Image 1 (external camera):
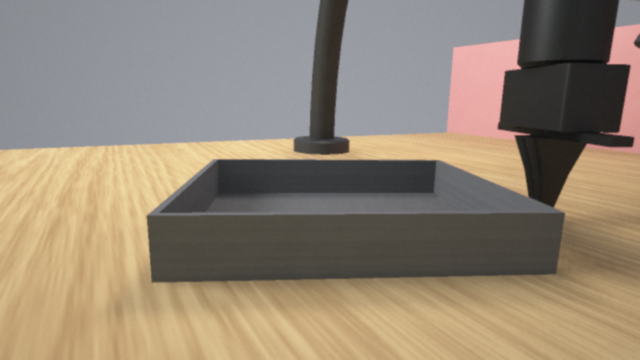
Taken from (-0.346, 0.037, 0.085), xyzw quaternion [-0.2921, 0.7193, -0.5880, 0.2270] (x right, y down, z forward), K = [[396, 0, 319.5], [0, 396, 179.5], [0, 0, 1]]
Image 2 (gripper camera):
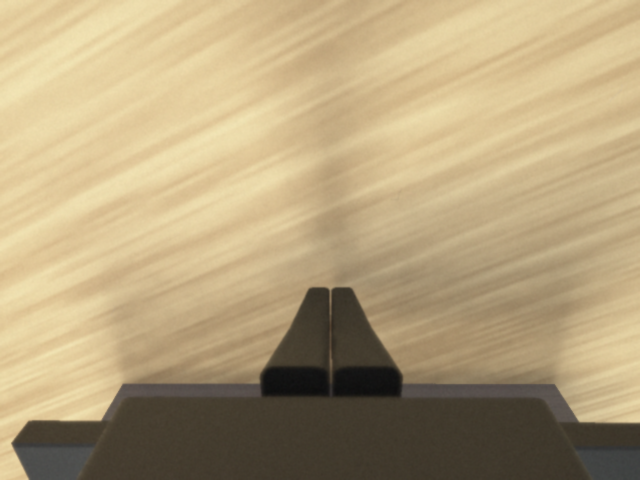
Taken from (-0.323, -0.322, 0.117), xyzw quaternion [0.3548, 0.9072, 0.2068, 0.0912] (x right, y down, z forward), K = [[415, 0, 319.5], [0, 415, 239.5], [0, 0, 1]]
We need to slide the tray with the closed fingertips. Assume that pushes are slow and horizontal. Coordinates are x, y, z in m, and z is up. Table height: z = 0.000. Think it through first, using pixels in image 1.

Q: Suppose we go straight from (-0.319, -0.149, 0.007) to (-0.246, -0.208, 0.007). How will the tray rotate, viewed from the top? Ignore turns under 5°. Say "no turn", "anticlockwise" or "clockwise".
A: Center of mass: (340, 212)
Path: (574, 289) to (465, 220)
Looking along the push, its line passes 0.079 m right of the center of mass.
Pushing on the right turns it counterclockwise.
Answer: anticlockwise
